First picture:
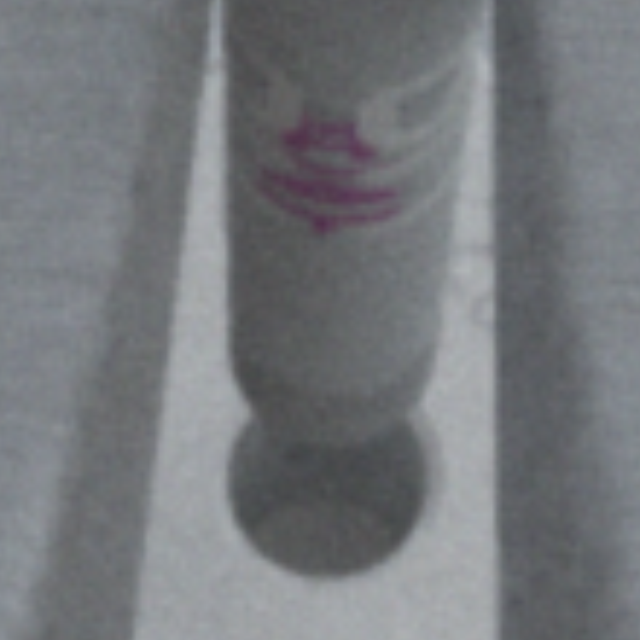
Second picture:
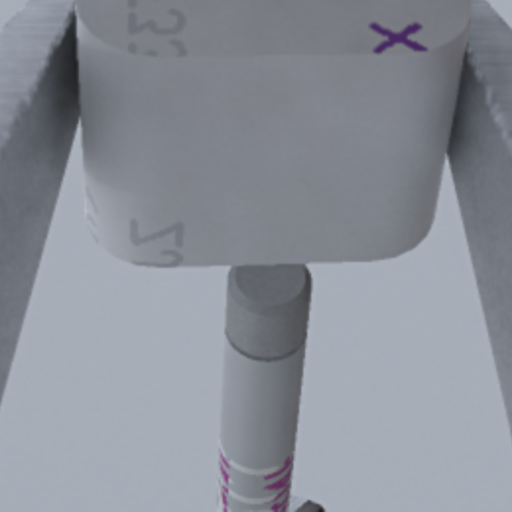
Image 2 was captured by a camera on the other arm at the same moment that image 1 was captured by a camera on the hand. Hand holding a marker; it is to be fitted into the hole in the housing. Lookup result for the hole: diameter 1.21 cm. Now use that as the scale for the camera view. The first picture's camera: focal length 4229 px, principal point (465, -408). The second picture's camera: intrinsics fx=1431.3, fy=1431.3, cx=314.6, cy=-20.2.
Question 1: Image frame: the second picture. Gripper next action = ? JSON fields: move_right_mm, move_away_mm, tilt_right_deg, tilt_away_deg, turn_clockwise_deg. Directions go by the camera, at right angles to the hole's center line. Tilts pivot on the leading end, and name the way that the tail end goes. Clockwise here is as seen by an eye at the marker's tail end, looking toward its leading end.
{"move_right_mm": 0.0, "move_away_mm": -0.3, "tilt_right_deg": 0, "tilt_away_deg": 0, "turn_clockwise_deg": 0}
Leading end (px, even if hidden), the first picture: (332, 348)
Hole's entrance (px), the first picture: (327, 474)
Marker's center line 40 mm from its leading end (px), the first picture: (347, 94)
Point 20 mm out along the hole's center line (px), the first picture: (333, 377)
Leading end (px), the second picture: (270, 276)
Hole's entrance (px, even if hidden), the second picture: (280, 147)
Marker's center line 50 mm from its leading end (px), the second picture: (254, 485)
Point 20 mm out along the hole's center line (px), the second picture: (272, 255)
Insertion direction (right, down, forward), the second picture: [0.07, -0.78, -0.63]
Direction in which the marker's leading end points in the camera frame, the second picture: [0.07, -0.78, -0.63]
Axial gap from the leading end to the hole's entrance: 25 mm
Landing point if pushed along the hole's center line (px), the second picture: (280, 146)
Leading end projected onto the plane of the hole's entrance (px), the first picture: (325, 471)
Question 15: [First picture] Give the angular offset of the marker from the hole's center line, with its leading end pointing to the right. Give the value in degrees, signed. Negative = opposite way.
0
